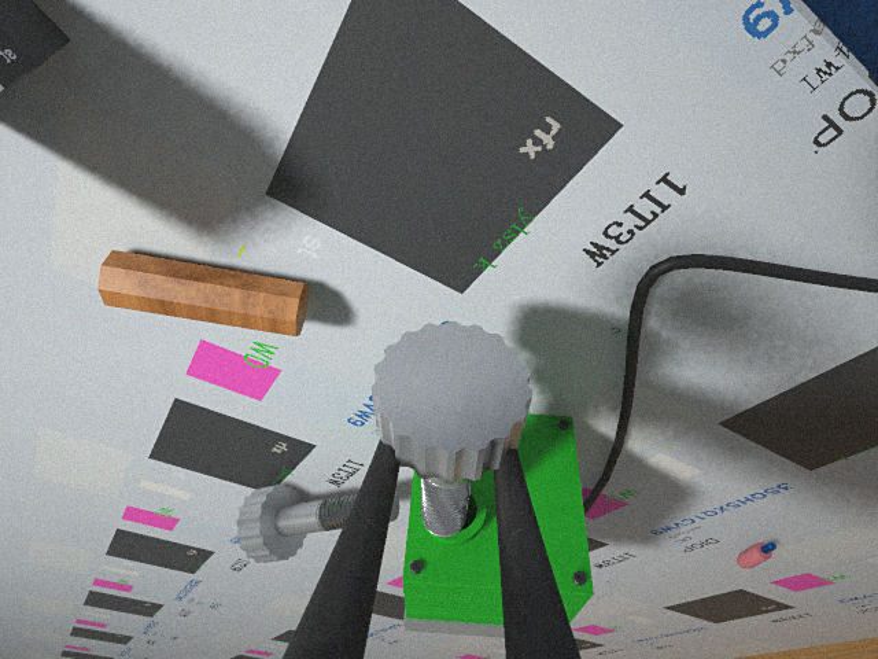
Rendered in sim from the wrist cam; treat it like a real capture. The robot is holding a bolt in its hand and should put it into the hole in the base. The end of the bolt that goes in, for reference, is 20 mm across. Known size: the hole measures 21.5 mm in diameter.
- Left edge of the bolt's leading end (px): (423, 514)
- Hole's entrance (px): (453, 507)
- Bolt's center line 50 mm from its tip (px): (447, 461)
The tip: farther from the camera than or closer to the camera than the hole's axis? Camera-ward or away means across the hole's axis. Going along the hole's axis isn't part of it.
Closer
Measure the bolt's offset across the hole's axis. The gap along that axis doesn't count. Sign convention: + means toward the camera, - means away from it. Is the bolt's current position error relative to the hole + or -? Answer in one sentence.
The error is +.
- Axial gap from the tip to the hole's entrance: 1.0 mm
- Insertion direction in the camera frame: [-0.02, 0.66, 0.75]
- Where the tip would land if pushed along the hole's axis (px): (443, 516)
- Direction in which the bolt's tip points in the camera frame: [-0.02, 0.66, 0.75]
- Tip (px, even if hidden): (443, 515)
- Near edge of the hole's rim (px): (451, 531)
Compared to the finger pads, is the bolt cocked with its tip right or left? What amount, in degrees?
0°
